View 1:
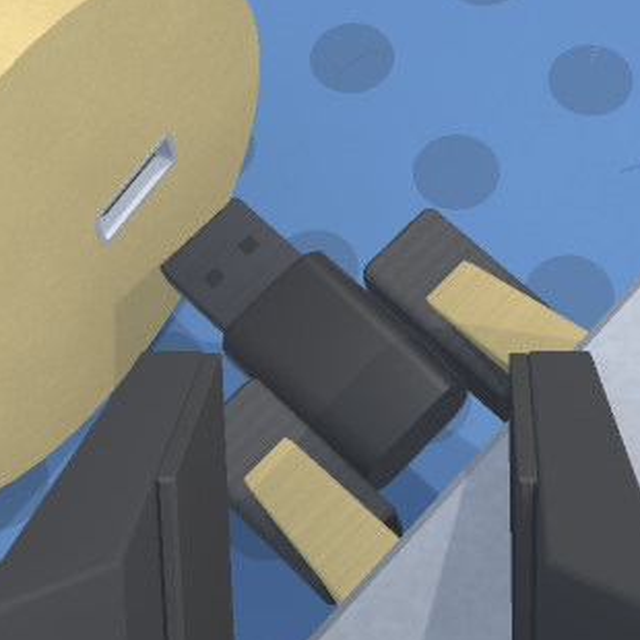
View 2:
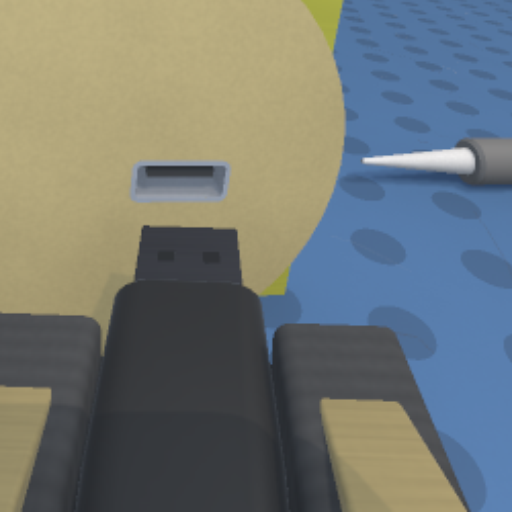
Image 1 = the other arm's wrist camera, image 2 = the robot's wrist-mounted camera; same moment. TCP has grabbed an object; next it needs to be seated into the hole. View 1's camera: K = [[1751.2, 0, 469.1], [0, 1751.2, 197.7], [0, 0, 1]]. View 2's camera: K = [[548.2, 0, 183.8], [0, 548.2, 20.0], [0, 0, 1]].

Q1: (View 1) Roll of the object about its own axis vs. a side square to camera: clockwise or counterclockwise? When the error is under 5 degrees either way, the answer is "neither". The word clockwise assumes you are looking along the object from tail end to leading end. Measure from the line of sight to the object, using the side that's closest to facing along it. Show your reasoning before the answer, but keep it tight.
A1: Across its leading end, its midline runs from (162, 274) to (239, 202)
Square to the camera, that would run from (165, 277) to (237, 199)
So it's rolled about 9° clockwise
=> Clockwise

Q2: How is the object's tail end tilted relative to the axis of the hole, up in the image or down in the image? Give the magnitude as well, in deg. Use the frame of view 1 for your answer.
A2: Down, 11 degrees

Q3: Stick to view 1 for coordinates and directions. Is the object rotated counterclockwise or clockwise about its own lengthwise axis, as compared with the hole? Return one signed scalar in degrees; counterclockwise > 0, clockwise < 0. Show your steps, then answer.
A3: Across its leading end, its midline runs from (162, 274) to (239, 202)
Matched to the hole, that would run from (161, 272) to (240, 205)
So it's rolled about 5° counterclockwise
=> 5

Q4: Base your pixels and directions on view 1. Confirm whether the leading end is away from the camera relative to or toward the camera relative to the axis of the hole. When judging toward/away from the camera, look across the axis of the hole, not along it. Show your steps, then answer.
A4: View 1: leading end at (201, 238), hole at (136, 189)
View 2: leading end at (189, 241), hole at (180, 181)
Let g be the gap along the axis, d the offset away from view 1's camera, and s the offset downward in view 1
s ≈ 1.1 mm
In view 1 it looks 9.1 mm out along the axis: 0.91 g + 0.42 d = 9.1
In view 2 it looks 7.3 mm out along the axis: 0.57 g + 0.82 d - 0.02 s = 7.3
Solving: g = 8.7 mm, d = 2.9 mm
=> Away

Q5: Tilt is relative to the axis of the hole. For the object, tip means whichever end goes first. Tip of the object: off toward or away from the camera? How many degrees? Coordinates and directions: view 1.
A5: Away, 4°

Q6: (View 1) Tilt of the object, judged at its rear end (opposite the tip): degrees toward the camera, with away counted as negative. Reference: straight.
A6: 4°
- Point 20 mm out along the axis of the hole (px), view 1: (280, 272)
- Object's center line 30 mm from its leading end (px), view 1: (386, 408)
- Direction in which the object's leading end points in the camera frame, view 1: [-0.72, -0.60, 0.35]
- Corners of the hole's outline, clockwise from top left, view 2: (138, 165), (226, 165), (221, 197), (134, 197)
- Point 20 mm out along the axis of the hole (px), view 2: (213, 287)
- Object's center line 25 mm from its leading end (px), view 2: (184, 437)
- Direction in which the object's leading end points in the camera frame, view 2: [0.03, -0.27, 0.96]
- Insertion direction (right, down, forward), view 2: [-0.18, -0.29, 0.94]
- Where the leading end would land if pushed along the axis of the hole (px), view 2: (177, 200)
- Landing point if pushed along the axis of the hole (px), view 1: (140, 203)
